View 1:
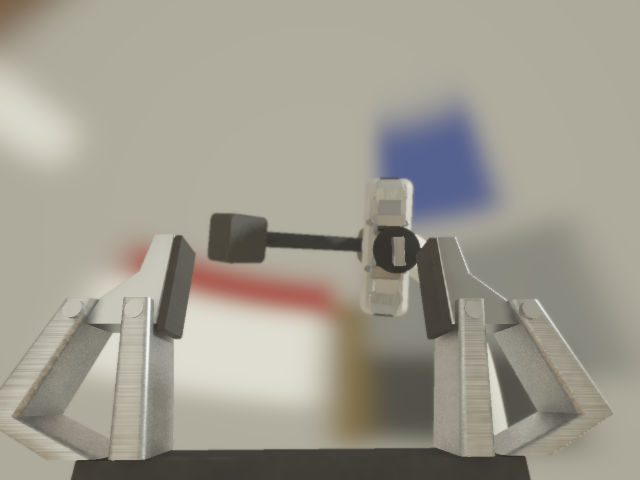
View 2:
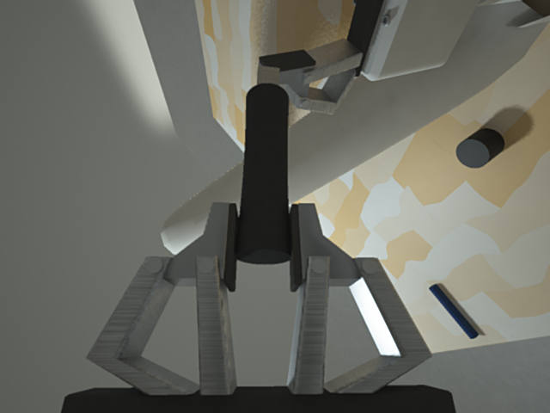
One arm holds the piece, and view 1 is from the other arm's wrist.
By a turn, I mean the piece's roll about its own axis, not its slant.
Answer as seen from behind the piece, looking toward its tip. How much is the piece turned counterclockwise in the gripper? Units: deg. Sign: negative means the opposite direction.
-5

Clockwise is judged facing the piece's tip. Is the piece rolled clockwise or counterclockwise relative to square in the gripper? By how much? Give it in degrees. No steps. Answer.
5 degrees counterclockwise
